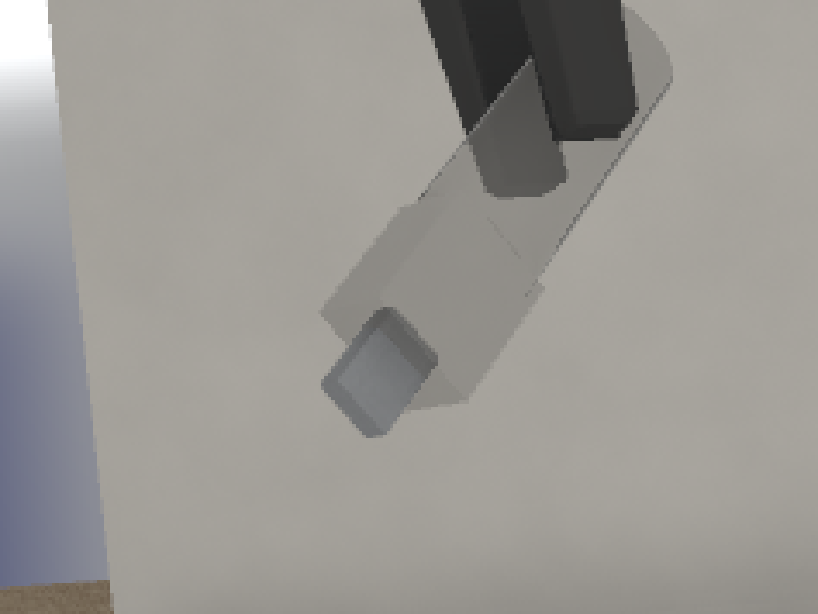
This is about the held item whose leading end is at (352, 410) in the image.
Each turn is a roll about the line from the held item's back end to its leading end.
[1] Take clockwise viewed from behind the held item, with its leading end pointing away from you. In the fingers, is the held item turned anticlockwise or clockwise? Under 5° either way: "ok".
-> anticlockwise
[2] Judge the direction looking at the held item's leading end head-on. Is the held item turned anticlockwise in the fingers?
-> no
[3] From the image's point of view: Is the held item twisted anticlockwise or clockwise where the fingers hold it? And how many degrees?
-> clockwise, 17°
